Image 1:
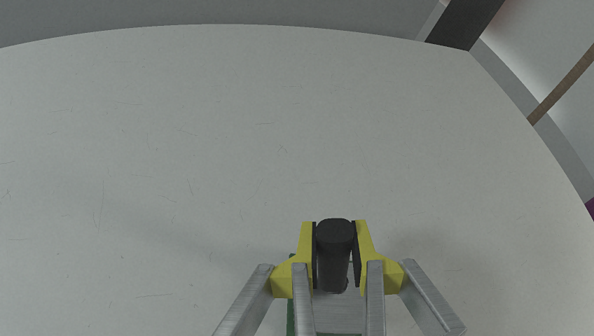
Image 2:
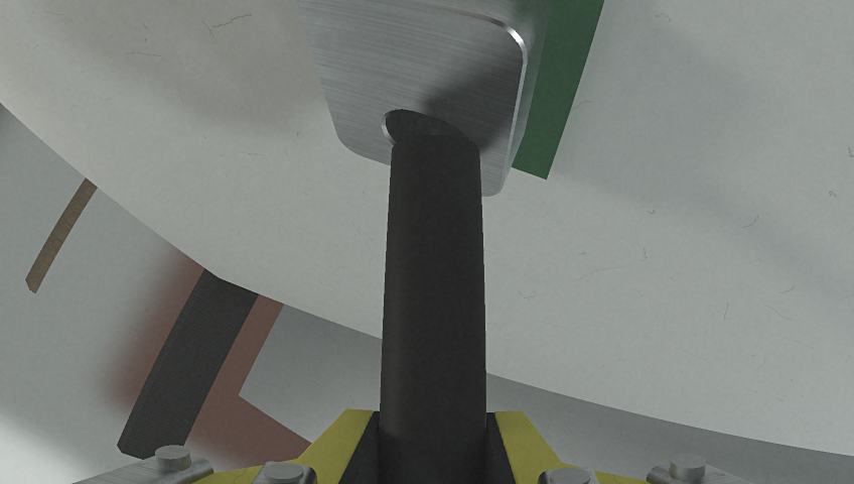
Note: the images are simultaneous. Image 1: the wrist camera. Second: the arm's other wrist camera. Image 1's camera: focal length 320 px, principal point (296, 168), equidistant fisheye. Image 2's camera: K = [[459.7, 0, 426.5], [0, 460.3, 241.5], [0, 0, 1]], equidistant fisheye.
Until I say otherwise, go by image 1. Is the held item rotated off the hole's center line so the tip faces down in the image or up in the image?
Down
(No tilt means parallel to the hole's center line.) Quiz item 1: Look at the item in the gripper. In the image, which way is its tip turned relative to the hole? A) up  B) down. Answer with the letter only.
B
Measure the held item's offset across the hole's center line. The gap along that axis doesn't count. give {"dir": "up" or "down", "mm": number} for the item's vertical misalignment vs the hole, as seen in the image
{"dir": "down", "mm": 1.7}
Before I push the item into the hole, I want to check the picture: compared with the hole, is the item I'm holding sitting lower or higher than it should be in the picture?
lower
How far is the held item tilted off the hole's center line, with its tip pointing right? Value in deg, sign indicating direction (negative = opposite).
22
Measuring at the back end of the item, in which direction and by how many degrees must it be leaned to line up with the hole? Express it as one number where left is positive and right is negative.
-22°
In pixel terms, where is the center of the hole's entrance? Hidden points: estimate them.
(334, 281)
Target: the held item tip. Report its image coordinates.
(332, 282)
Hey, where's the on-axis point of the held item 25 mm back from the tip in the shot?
(332, 268)
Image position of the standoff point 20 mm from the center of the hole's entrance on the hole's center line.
(347, 273)
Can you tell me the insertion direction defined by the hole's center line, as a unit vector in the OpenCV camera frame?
[-0.31, 0.57, 0.76]
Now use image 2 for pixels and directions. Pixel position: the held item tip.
(435, 153)
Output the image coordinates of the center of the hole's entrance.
(427, 140)
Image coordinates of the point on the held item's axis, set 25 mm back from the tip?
(434, 271)
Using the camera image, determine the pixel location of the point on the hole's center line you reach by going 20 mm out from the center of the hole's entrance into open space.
(386, 218)
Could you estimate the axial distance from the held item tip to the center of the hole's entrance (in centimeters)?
0.36
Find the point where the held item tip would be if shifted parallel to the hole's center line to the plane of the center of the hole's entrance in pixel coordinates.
(442, 140)
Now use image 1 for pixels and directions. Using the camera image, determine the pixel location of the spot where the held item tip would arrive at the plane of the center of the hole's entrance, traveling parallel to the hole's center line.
(329, 284)
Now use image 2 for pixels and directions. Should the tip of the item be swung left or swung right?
It should be swung right.
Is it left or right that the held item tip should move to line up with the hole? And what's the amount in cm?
0.27 cm left
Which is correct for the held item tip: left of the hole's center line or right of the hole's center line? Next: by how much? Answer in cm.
0.27 cm right
